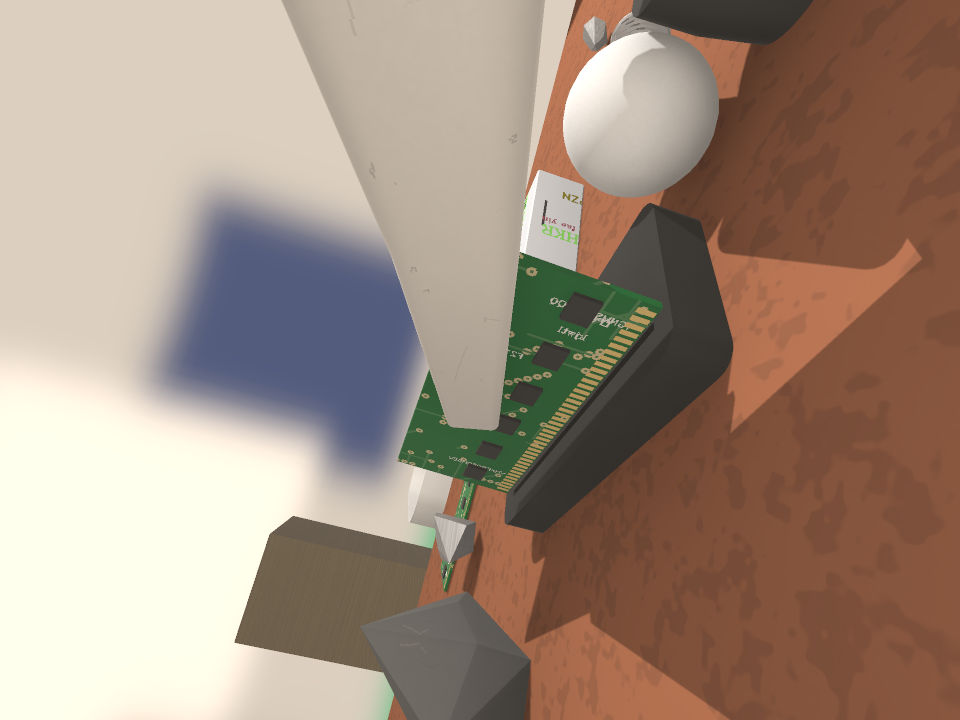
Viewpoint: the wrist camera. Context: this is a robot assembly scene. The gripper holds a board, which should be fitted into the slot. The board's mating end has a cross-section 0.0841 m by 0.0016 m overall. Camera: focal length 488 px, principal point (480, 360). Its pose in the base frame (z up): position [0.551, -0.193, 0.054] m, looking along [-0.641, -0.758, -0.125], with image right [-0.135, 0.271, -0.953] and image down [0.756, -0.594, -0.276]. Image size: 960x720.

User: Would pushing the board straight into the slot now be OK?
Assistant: Not yet. Shift the board 1.7 mm toward the bottom of the picture and 9.1 mm further from the camera. Then guide it straight in.
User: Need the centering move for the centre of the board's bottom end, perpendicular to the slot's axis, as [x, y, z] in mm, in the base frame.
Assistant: [-3.8, -8.4, 0.0]
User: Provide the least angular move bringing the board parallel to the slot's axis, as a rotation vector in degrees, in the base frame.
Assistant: [1, 2, 0]
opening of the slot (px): (565, 430)
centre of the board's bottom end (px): (564, 423)
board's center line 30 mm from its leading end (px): (445, 386)
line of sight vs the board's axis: 72°
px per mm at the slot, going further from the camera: 1.3
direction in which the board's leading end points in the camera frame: [0.95, 0.31, 0.11]
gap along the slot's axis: 3.9 mm
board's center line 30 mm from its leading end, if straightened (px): (444, 390)
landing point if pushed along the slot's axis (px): (579, 427)
